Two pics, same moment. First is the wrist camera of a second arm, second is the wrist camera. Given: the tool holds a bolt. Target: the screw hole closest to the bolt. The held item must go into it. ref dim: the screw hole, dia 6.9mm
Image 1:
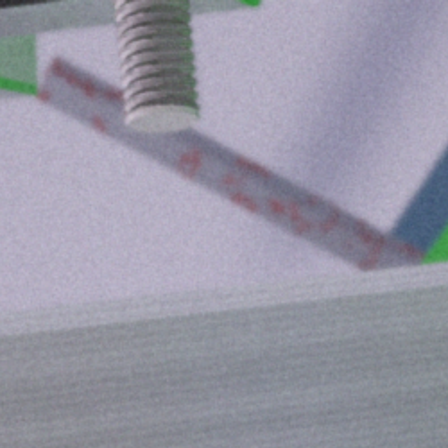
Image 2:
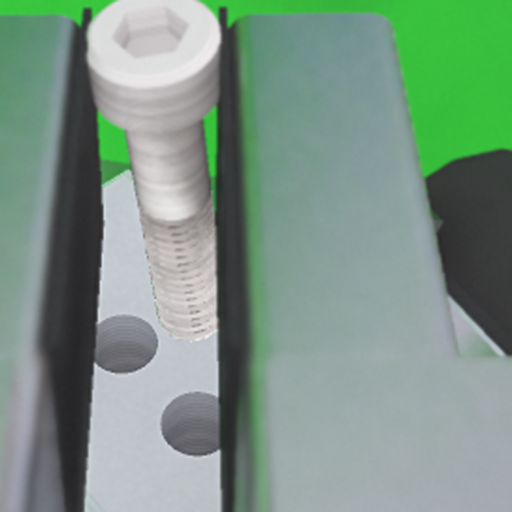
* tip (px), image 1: [163, 122]
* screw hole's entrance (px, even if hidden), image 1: [159, 310]
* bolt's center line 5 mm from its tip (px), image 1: [157, 56]
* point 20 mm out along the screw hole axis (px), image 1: [122, 48]
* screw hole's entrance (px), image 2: [197, 423]
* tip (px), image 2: [191, 314]
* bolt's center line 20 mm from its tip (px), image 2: [169, 161]
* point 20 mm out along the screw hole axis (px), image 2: [194, 297]
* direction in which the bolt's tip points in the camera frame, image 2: [0.10, 0.64, 0.77]
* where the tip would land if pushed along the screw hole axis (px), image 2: [193, 399]
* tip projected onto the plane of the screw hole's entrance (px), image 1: [188, 305]

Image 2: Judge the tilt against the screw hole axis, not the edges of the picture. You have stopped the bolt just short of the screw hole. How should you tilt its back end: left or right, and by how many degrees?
Right, 4°

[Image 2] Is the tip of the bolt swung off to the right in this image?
Yes.

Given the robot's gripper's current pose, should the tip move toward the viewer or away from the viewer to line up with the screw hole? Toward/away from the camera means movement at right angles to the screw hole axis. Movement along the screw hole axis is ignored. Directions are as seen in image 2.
toward

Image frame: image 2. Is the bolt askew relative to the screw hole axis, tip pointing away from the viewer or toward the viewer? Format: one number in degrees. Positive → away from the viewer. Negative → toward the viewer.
0

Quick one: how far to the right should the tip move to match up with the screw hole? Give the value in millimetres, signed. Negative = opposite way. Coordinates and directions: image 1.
-2.3

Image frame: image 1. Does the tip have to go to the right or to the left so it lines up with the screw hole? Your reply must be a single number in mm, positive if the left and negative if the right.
2.3
